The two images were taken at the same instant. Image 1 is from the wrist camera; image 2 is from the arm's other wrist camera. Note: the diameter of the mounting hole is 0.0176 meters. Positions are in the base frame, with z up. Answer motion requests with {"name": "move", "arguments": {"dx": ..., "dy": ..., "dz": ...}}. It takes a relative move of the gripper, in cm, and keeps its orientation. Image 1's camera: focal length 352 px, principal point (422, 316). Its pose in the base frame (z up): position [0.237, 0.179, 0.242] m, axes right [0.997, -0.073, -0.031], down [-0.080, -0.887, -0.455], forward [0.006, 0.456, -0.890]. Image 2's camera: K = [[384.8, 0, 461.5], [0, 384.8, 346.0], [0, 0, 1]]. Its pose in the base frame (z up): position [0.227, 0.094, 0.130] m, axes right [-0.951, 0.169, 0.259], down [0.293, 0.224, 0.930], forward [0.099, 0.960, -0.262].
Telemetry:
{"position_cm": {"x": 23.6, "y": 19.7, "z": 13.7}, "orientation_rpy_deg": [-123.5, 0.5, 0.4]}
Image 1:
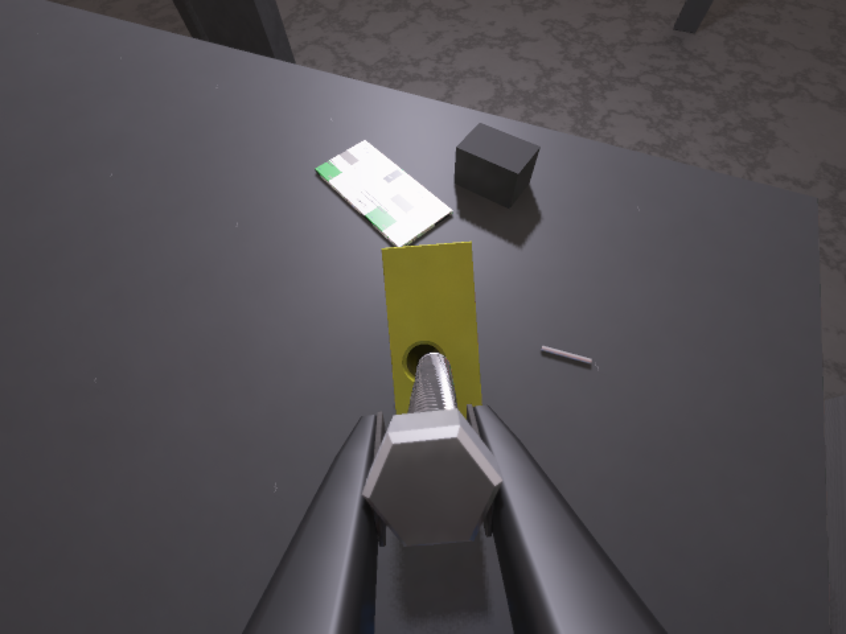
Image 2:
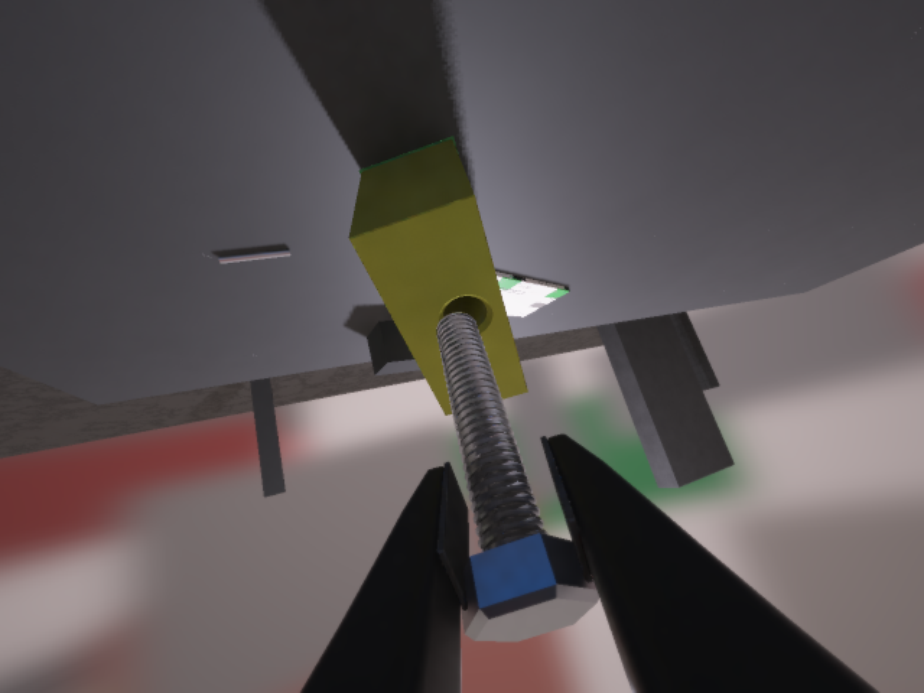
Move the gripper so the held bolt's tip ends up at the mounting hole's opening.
{"name": "move", "arguments": {"dx": -0.4, "dy": 0.5, "dz": -0.5}}
